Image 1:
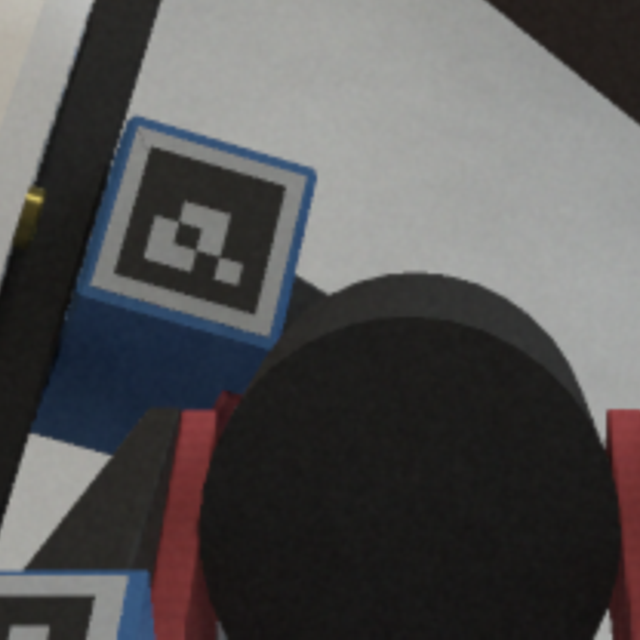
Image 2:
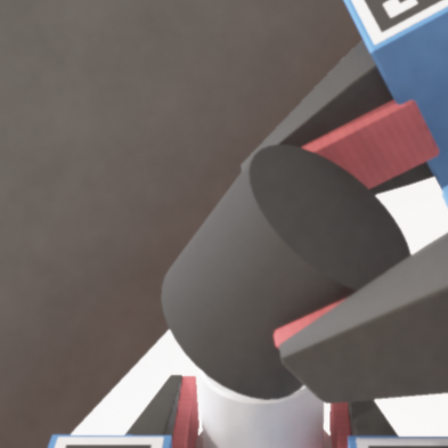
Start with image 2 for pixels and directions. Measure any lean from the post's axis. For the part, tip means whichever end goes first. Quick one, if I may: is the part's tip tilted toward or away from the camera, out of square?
Away
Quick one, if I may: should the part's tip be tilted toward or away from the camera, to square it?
Toward
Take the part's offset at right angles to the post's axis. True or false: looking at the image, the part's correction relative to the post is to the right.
True
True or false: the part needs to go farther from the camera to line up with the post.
True
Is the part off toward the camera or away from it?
toward
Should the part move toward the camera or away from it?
away
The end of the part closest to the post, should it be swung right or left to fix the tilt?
It should be swung right.
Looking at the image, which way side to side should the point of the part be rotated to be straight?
Right
